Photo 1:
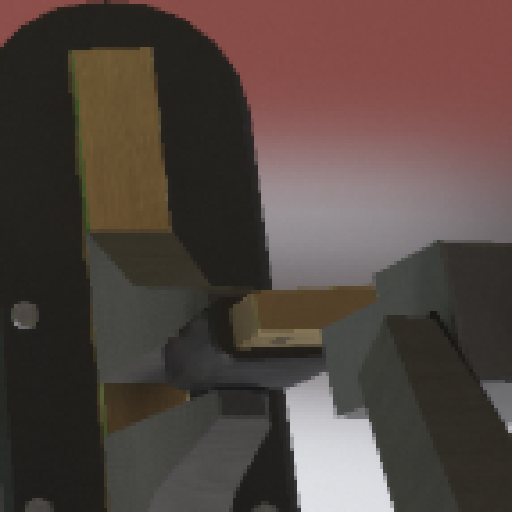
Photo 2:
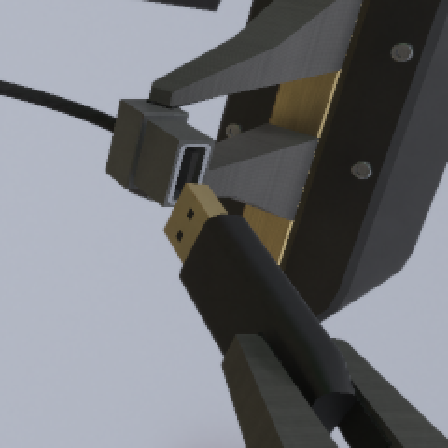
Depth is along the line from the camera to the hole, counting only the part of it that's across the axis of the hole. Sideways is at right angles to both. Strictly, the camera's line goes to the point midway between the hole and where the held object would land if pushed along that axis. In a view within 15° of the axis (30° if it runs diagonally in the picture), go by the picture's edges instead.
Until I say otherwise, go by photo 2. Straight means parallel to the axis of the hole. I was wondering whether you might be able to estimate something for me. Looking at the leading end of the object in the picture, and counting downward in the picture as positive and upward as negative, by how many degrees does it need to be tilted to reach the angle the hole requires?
+14°
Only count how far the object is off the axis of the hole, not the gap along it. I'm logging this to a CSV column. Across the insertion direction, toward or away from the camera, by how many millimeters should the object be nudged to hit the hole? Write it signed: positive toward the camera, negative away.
-8.4
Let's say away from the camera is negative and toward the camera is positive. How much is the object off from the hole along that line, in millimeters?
+8.4 mm
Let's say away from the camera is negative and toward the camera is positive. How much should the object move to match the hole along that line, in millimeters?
-8.4 mm
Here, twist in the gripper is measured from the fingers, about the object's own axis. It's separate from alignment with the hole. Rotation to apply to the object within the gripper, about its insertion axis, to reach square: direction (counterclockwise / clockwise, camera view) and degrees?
counterclockwise, 3°
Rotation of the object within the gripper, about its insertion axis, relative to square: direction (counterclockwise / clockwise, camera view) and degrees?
clockwise, 3°
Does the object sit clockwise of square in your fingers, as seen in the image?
Yes
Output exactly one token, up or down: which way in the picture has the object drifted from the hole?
down
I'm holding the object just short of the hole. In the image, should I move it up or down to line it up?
up
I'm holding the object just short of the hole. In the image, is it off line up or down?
down
